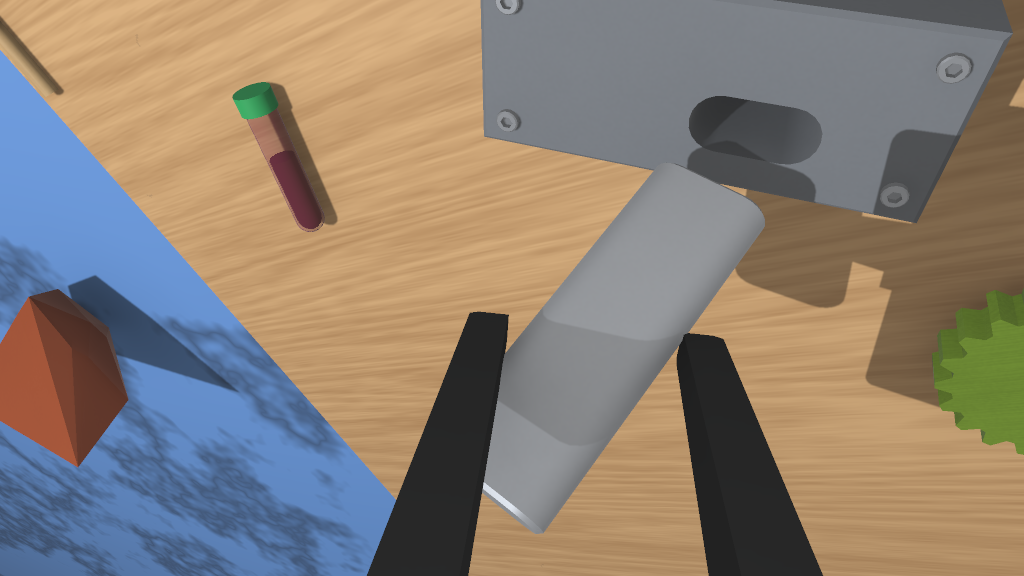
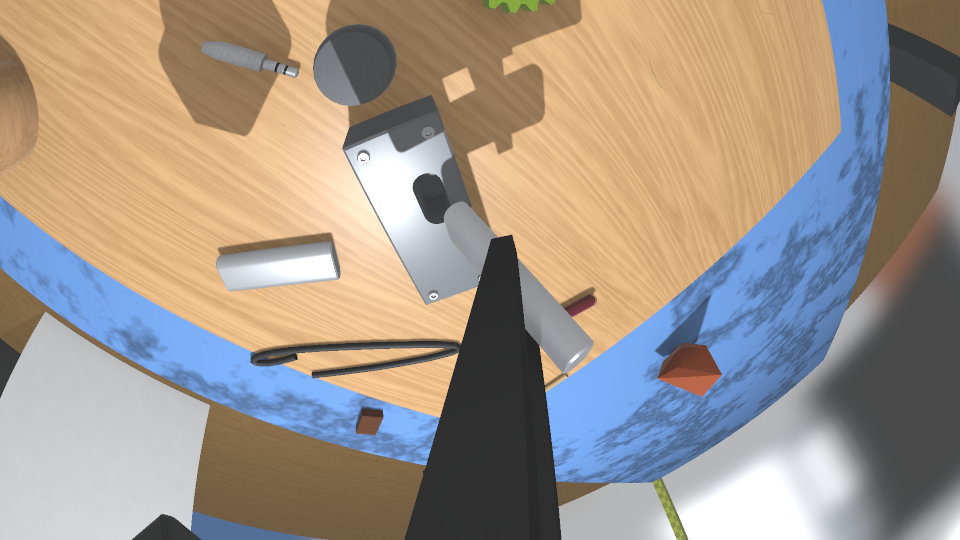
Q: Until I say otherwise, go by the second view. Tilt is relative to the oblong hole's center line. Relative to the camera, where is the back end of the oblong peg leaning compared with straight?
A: Away from the camera
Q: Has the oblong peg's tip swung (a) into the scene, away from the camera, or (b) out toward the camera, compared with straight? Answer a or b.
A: b
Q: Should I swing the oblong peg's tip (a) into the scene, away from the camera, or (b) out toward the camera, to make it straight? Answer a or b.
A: a
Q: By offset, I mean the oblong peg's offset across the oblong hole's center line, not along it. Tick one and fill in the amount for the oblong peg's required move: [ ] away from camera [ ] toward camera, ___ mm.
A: Toward camera, 4 mm
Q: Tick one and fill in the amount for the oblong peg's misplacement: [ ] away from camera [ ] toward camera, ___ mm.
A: Away from camera, 4 mm
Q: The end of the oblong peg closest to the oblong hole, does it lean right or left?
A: It leans left.
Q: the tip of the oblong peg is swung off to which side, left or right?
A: left
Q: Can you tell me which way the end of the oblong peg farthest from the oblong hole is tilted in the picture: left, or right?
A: Right
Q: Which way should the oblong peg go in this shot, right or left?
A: It should go left.
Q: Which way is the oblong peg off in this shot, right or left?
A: It's off to the right.
